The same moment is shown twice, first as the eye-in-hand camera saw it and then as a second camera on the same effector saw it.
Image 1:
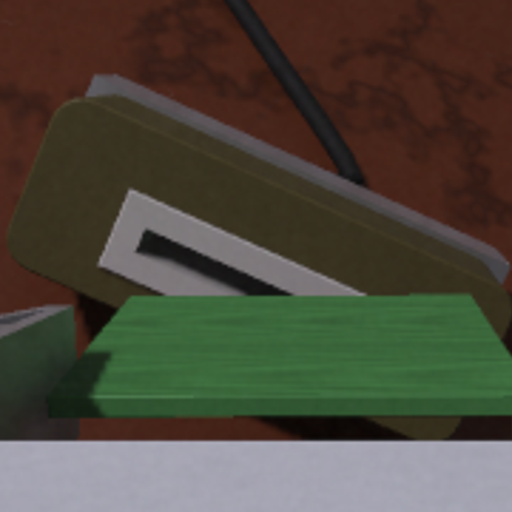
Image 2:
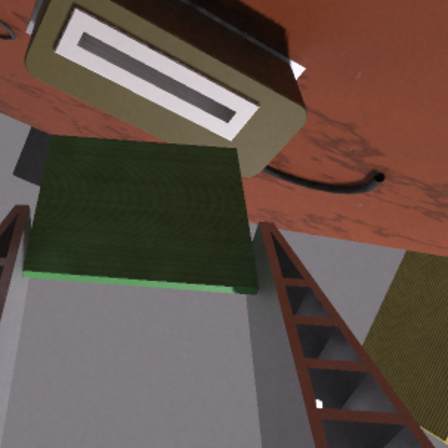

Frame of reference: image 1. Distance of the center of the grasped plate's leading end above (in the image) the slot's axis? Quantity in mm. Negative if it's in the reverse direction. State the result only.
5.9
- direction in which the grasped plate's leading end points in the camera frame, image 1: [0.00, -0.21, 0.98]
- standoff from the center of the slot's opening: 27.1 mm
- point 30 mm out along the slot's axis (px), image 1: [271, 343]
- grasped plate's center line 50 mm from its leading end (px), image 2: [140, 270]
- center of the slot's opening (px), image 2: [160, 80]
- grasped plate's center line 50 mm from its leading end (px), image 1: [292, 395]
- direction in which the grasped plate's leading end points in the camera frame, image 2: [0.06, -0.74, 0.67]
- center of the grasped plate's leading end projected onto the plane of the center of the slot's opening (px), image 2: [143, 95]
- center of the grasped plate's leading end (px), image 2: [143, 144]
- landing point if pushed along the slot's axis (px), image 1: [305, 271]
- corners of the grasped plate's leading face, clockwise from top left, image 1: [130, 296], [470, 294], [469, 310], [131, 311]
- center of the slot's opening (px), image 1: [280, 303]
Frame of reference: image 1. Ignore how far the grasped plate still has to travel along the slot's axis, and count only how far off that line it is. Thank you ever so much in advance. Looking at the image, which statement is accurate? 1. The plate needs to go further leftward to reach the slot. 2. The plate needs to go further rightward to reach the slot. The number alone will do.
1
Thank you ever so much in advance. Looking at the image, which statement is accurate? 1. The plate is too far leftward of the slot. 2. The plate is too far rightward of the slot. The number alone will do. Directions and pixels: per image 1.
2
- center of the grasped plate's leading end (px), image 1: [300, 303]
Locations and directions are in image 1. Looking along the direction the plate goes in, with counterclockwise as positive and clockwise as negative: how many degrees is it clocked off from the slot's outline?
25°
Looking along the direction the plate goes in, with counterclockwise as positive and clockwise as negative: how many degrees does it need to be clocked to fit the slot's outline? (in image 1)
-25°
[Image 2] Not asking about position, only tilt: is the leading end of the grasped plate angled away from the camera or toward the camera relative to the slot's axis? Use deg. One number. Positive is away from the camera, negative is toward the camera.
0
